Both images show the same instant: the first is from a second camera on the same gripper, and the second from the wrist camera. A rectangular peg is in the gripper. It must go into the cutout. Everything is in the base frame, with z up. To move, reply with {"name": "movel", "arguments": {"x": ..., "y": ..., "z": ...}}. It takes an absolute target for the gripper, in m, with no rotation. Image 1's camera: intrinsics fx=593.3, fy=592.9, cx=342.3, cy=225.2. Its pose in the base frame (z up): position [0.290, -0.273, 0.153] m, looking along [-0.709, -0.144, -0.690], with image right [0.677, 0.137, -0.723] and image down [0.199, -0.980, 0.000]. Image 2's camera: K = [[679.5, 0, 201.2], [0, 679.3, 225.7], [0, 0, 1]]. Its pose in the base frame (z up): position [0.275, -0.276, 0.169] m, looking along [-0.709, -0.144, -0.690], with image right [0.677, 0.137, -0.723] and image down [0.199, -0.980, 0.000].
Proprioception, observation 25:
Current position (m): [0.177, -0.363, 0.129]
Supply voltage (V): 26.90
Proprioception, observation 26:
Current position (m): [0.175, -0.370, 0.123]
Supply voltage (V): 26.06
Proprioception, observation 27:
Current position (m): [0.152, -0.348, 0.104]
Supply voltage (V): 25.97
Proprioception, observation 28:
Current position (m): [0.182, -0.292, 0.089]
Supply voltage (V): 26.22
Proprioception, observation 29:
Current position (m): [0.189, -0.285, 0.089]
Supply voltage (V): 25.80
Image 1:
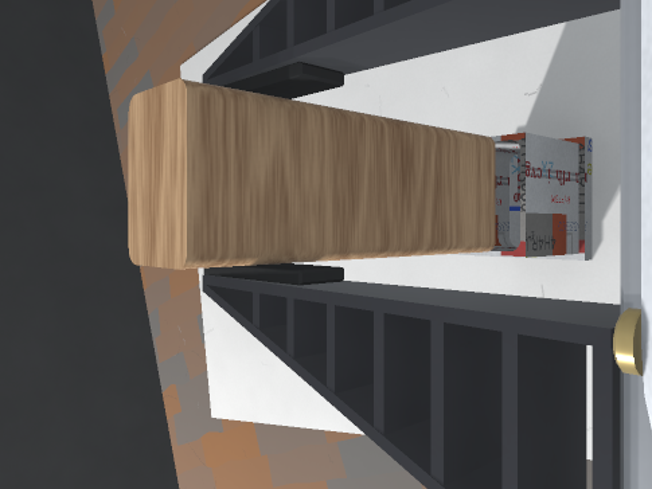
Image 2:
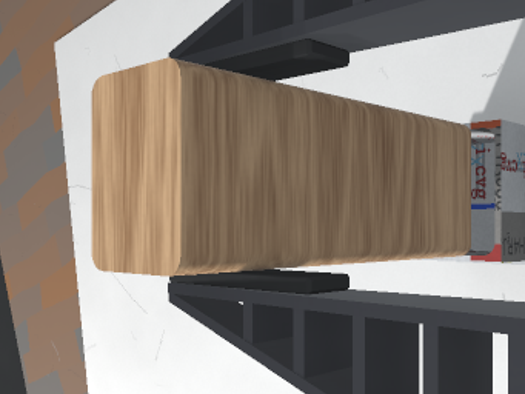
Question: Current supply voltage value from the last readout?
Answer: 25.80 V
